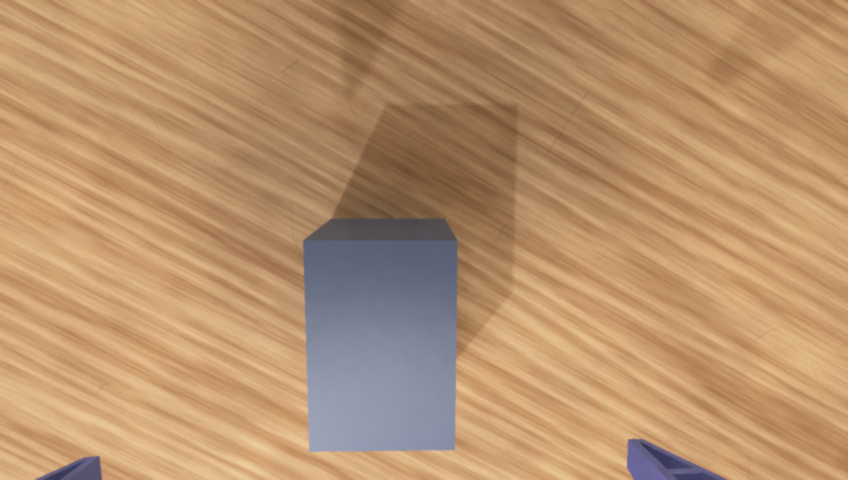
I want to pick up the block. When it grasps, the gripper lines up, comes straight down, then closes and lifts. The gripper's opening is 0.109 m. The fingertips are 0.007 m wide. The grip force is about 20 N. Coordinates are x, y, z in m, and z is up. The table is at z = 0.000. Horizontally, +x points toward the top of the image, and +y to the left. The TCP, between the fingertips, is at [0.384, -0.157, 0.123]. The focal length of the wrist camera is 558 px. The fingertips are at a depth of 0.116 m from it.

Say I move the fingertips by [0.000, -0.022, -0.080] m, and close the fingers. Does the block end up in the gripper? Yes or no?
Yes

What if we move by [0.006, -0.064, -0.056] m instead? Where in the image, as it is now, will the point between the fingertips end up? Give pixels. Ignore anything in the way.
[586, 342]

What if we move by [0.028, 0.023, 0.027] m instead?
[200, 385]
